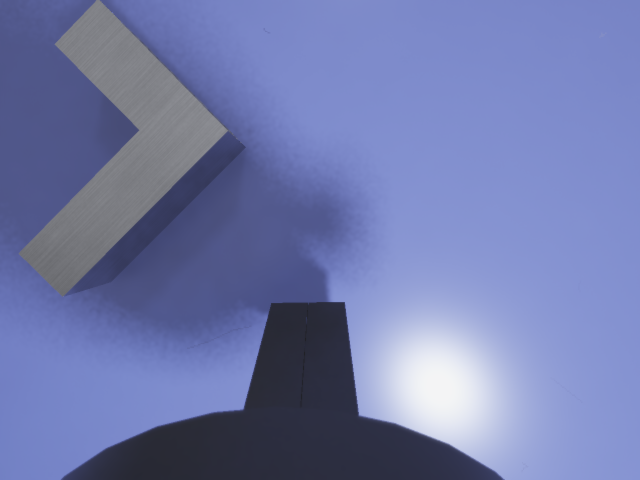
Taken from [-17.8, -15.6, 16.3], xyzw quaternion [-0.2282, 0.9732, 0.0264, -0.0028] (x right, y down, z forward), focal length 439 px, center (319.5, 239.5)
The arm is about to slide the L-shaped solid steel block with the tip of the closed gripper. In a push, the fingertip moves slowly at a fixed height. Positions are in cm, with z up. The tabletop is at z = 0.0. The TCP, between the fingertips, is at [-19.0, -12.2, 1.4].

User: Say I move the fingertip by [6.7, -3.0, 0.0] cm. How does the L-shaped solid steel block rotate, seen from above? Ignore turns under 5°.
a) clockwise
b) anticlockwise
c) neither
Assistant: b

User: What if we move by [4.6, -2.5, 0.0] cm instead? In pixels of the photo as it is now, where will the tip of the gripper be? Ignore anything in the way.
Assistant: [217, 195]

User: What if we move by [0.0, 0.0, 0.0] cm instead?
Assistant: [308, 321]

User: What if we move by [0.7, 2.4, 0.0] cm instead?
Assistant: [259, 374]

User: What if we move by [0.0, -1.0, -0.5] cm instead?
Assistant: [322, 291]

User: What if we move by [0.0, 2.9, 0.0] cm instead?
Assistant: [270, 396]

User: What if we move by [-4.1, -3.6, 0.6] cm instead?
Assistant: [469, 282]

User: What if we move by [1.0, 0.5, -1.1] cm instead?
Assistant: [279, 315]
